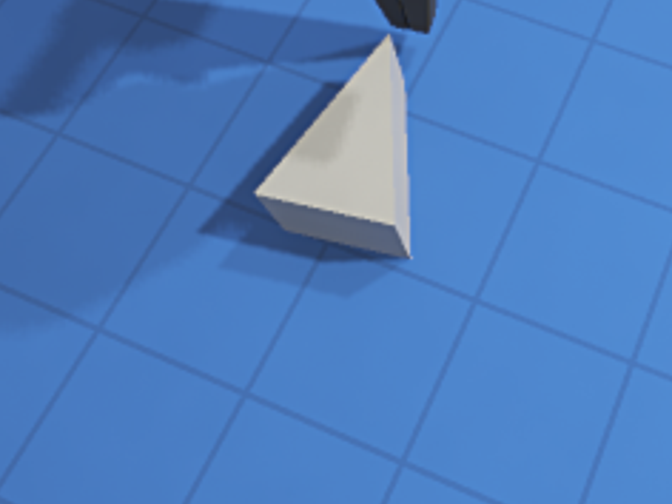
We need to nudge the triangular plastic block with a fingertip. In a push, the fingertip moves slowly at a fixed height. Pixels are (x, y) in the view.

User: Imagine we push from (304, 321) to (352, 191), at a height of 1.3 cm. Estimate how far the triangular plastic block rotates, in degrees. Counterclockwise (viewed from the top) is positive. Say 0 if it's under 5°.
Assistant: 0
